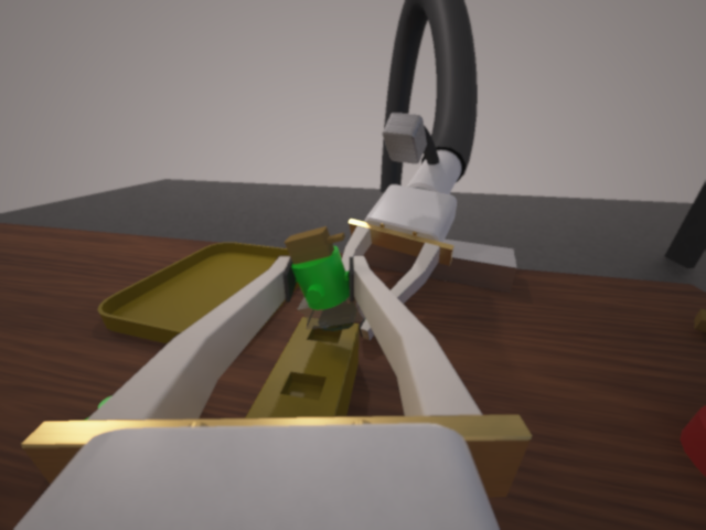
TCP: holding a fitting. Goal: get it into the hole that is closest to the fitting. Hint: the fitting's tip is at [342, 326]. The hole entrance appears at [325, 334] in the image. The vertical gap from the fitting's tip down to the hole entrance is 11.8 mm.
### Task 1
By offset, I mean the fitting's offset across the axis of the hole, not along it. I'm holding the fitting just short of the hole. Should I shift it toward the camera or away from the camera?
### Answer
I should shift it away from the camera.
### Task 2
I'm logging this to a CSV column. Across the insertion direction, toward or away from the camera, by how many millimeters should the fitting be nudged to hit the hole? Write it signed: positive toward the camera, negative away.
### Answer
-8
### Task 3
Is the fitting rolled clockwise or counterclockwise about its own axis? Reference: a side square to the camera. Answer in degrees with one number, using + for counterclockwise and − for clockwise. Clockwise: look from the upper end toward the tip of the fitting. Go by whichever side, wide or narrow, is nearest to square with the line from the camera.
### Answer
-24
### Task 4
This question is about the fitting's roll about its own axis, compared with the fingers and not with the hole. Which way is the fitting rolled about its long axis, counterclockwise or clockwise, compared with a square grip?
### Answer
Clockwise
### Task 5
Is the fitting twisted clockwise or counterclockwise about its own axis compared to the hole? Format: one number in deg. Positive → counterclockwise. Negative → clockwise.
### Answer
1
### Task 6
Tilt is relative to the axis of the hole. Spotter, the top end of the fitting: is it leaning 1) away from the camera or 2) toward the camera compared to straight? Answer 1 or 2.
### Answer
1
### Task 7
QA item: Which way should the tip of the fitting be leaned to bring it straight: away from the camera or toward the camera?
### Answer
The tip should be leaned 4° away from the camera.
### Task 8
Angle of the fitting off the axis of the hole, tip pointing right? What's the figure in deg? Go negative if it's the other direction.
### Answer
17
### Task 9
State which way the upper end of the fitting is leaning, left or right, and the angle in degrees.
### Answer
Left, 17 degrees
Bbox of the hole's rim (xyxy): [306, 325, 342, 344]
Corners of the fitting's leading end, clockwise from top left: [335, 323], [350, 321], [348, 328], [333, 331]
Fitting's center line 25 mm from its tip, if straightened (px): [341, 291]
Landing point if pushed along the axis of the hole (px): [342, 341]
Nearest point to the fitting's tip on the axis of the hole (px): [324, 319]
